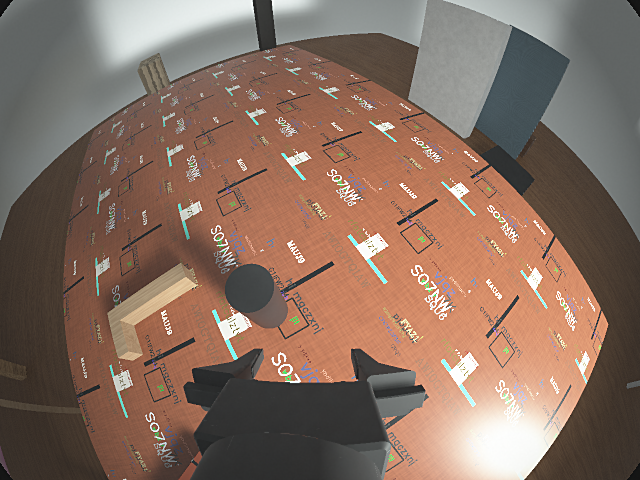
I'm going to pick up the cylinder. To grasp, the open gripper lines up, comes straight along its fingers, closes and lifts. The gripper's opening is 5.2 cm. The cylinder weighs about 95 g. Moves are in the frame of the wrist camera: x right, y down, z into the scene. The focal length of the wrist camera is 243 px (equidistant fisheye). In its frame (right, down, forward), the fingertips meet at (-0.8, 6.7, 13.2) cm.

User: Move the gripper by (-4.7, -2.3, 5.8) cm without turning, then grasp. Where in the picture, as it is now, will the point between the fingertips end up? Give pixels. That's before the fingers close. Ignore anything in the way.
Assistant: (253, 294)

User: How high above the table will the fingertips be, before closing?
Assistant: 7.0 cm

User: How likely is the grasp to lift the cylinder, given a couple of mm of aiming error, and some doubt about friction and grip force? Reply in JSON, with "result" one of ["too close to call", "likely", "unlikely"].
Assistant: {"result": "likely"}

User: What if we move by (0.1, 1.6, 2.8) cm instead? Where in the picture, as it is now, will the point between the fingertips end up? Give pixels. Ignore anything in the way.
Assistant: (310, 357)

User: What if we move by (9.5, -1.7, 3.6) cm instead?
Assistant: (434, 305)
